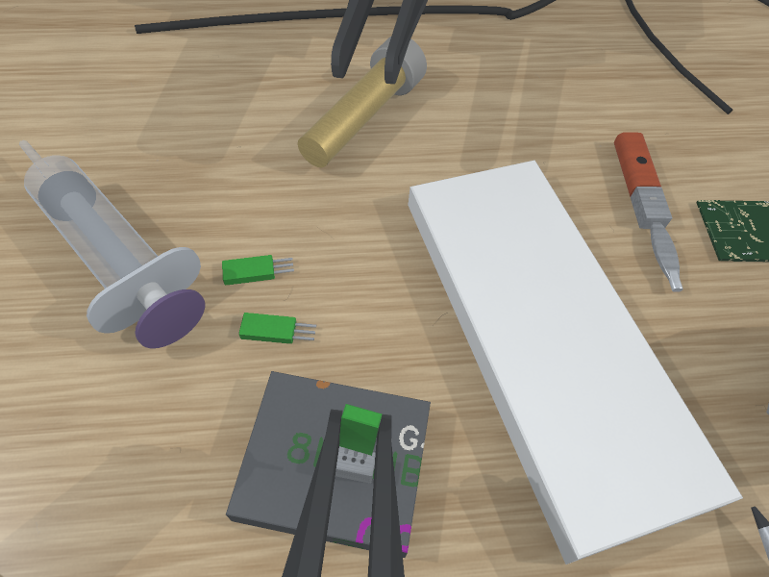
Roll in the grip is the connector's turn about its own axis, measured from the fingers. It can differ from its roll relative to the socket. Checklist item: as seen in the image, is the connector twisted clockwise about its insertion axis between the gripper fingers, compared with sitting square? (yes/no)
Yes
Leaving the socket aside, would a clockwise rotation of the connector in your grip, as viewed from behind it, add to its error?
Yes
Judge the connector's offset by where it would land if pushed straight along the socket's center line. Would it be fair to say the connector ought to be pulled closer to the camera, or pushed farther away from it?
pushed
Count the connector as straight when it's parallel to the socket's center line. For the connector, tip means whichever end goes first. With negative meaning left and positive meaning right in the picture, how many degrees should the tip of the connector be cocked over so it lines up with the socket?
3.2°
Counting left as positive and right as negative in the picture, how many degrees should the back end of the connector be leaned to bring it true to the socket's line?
3.2°
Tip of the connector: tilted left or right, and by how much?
Left by 3.2°
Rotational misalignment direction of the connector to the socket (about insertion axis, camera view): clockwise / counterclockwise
clockwise
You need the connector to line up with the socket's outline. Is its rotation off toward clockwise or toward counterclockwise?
It's off toward clockwise.
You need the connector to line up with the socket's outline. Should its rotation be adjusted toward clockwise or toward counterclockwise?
It should be adjusted toward counterclockwise.
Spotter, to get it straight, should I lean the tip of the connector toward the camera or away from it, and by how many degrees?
Away from the camera, 3.4°
